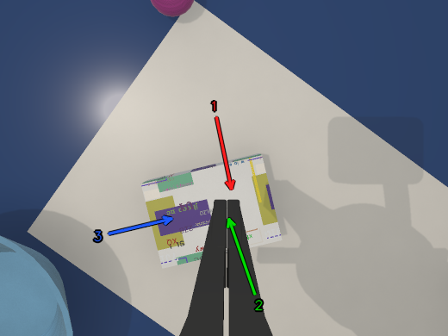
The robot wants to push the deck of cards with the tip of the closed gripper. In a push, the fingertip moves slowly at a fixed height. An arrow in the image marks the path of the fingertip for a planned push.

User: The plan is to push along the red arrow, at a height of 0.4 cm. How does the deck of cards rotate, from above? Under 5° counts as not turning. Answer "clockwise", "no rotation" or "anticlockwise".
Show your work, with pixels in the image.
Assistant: The push goes from (216, 117) to (231, 188).
In the image, it goes mostly down.
The center of mass is at (212, 209).
The push's line passes right of the center of mass.
Pushing down, right of the center of mass, turns it clockwise.
Answer: clockwise
